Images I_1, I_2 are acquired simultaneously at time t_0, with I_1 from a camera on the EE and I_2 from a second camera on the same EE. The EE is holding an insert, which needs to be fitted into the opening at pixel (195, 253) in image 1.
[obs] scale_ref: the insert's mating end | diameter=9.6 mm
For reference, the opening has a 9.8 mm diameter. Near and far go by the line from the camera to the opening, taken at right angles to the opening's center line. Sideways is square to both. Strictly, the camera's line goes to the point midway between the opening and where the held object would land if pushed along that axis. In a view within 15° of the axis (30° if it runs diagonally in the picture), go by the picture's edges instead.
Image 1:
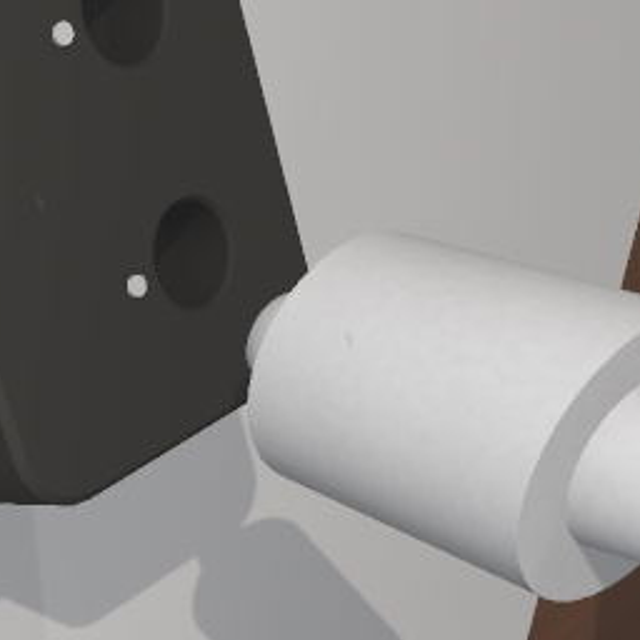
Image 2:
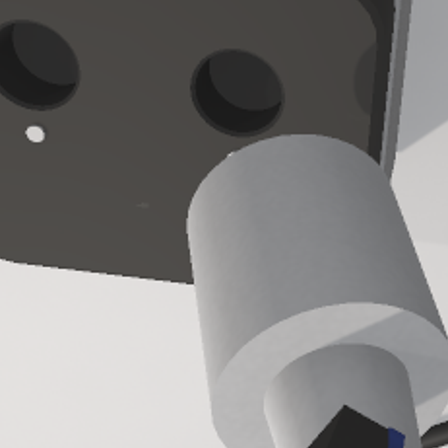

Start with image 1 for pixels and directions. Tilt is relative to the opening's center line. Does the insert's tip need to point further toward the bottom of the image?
Yes
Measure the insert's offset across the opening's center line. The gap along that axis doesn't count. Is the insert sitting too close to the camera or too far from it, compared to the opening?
Too close
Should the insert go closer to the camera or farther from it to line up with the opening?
Farther
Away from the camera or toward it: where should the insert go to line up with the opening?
Away from it
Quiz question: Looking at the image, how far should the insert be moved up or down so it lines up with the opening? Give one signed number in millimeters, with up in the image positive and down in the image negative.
+8 mm
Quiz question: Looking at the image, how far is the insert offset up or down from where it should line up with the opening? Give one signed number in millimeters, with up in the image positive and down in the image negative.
-8 mm
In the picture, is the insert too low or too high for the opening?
It's too low in the picture.
